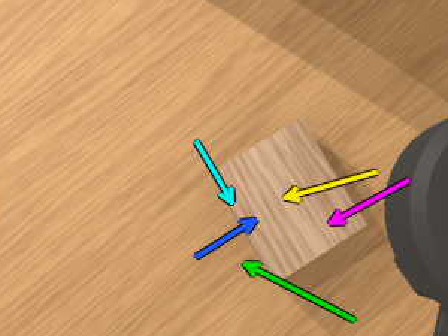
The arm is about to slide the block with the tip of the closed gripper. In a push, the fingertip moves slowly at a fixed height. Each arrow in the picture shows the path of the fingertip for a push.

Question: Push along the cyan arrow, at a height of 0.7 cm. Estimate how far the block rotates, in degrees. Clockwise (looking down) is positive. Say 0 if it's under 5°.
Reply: -32
